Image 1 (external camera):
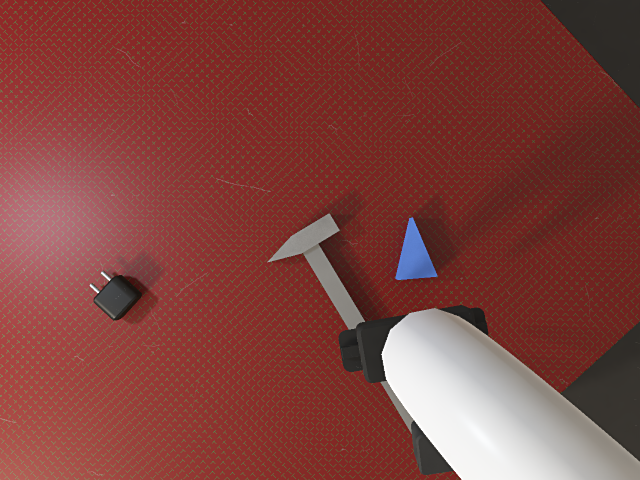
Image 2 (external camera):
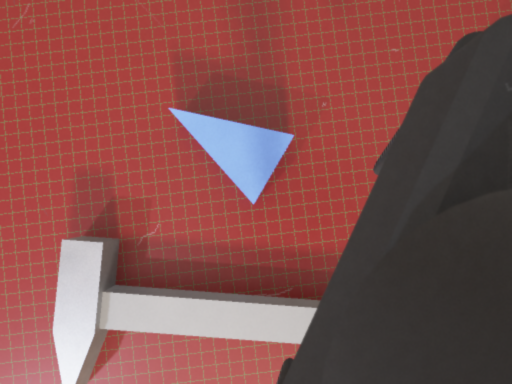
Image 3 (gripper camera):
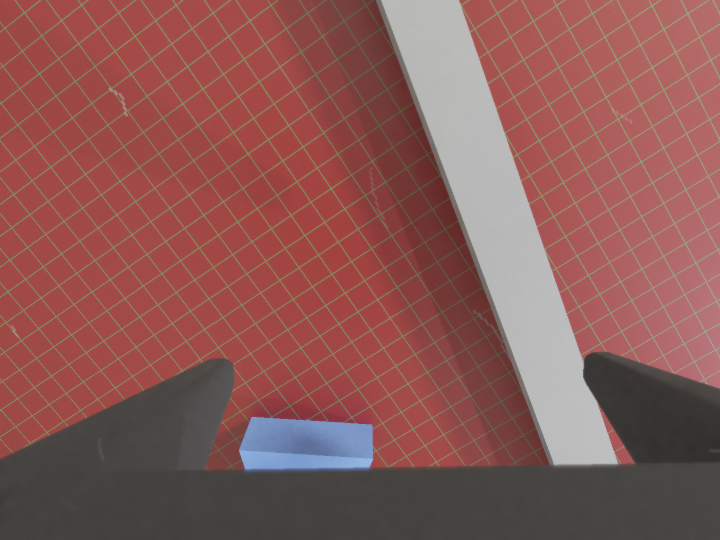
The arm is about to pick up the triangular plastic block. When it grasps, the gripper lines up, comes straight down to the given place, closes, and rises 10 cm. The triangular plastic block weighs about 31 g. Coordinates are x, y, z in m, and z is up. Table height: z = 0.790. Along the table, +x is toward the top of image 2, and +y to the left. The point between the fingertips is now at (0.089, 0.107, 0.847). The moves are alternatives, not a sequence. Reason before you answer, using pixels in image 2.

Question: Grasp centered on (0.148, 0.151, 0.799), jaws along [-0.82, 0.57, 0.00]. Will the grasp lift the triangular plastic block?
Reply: Open fingertips: (200, 214) and (285, 91)
Their height above the table: 0.009 m
Way in: clear.
The fingers overlap it by 0.013 m from their tips.
Width at the pads: 0.032 m
Once gripped, the pads press on it about 20° from head-on.
Weight: about 31 g
Center of mass: (239, 152), 0.002 m horizontally from the middle of where it's gripped
The pads can hold that.
Answer: Yes.

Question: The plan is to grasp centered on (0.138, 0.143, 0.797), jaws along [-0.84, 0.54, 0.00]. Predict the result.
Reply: Open fingertips: (215, 231) and (295, 106)
Their height above the table: 0.007 m
Way in: clear.
The fingers overlap it by 0.015 m from their tips.
Width at the pads: 0.040 m
Once gripped, the pads press on it about 20° from head-on.
Weight: about 31 g
Center of mass: (239, 152), 0.013 m horizontally from the middle of where it's gripped
The pads can hold that.
Answer: It's held firmly, and lifts cleanly.

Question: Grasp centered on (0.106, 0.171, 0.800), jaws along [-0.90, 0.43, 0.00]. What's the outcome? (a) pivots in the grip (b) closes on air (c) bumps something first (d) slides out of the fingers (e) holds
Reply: Open fingertips: (174, 291) and (240, 154)
Their height above the table: 0.010 m
Way in: a finger hits the triangular plastic block at (236, 140).
Answer: c

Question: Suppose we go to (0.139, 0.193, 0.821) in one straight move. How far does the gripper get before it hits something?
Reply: Path of the gripper's tip: (338, 267) to (161, 162)
Height above the table: 0.057 m to 0.031 m
Nothing is in the way.
Answer: All the way

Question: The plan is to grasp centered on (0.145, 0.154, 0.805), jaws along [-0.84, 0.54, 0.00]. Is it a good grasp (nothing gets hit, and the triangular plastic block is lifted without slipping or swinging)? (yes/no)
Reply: Open fingertips: (194, 220) and (278, 90)
Their height above the table: 0.015 m
Way in: clear.
The fingers overlap it by 0.008 m from their tips.
Width at the pads: 0.031 m
Once gripped, the pads press on it about 20° from head-on.
Weight: about 31 g
Center of mass: (239, 152), 0.000 m horizontally from the middle of where it's gripped
The pads can hold that.
Answer: yes

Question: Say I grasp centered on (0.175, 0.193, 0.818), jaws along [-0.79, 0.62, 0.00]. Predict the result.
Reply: Open fingertips: (110, 160) and (214, 32)
Their height above the table: 0.028 m
Way in: clear.
Between the pads: nothing. They close 0.006 m short of it.
Answer: The fingers miss it, and close on air.
